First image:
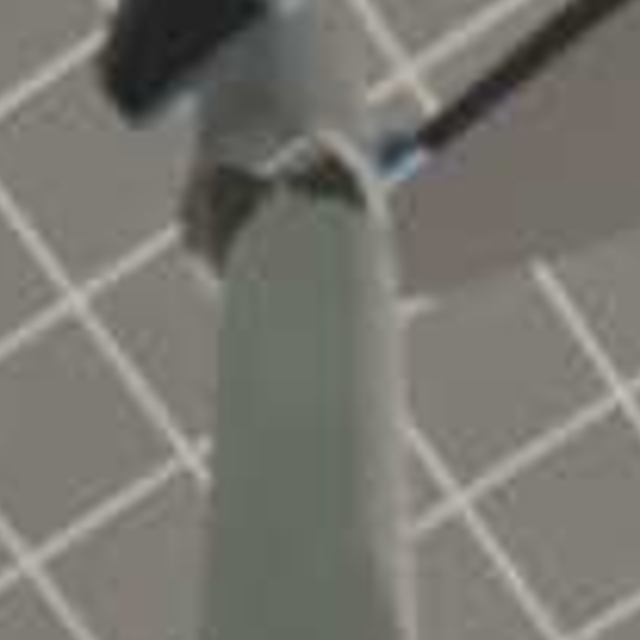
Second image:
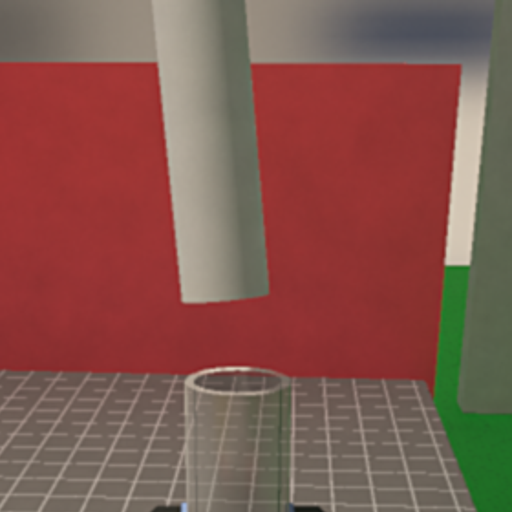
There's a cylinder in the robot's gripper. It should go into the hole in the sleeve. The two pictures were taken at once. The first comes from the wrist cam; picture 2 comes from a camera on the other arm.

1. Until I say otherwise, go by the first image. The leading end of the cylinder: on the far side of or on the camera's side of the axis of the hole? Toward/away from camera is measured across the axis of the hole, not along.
Far side

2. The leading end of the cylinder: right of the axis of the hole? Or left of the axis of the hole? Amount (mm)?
1.5 mm right

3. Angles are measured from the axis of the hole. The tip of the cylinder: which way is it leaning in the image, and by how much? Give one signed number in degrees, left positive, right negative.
-2°

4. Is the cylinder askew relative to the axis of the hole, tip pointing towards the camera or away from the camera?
Towards
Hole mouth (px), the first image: (283, 221)
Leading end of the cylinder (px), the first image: (310, 278)
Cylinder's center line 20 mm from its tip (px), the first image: (309, 411)
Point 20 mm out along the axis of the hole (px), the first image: (288, 303)
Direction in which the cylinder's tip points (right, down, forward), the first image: [0.01, -0.48, 0.88]
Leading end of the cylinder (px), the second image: (225, 297)
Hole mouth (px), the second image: (237, 380)
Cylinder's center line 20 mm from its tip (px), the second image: (211, 142)
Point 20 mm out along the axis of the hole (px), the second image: (237, 234)
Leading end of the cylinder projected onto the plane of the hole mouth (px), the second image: (226, 382)
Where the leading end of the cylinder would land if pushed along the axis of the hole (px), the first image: (306, 232)

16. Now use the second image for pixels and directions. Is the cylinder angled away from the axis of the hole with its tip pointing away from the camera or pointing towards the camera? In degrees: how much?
6° towards

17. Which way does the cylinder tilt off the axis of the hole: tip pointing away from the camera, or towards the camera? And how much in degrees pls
6° towards
